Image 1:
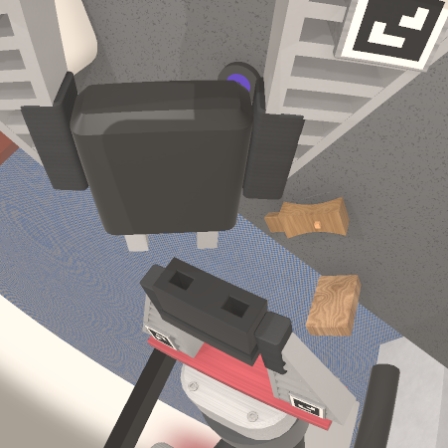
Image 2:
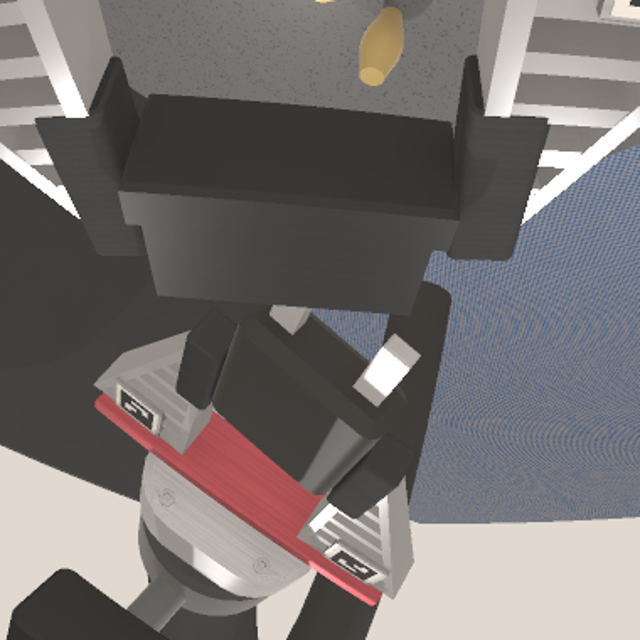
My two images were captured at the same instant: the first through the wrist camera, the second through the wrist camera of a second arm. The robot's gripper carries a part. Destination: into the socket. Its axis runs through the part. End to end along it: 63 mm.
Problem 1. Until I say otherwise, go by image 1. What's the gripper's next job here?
Swing the part's tail end 6° left and 10° to the far side, pivoting on its tip. Roll it 36° clockwise, as seen from its tail end. Shift the part 6.3 mm right and 11.4 mm to the near side. Then slide it straight in.
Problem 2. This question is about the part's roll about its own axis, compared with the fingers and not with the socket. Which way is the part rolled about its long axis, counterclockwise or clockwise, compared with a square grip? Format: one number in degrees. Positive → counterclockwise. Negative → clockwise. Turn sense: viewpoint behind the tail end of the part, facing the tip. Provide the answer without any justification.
+6
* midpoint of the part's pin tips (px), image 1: [172, 245]
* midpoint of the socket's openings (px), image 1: [207, 292]
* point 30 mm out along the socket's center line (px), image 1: [192, 240]
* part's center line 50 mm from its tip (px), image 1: [163, 139]
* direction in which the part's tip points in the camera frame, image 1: [-0.10, 0.54, 0.83]
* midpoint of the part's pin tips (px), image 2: [355, 310]
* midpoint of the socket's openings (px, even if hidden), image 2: [286, 267]
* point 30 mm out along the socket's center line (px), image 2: [282, 354]
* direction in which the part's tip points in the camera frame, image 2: [0.39, -0.53, -0.75]
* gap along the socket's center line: 16.1 mm
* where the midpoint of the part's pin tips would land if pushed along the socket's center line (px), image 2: [367, 259]
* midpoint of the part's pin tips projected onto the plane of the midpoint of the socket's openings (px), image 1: [181, 271]
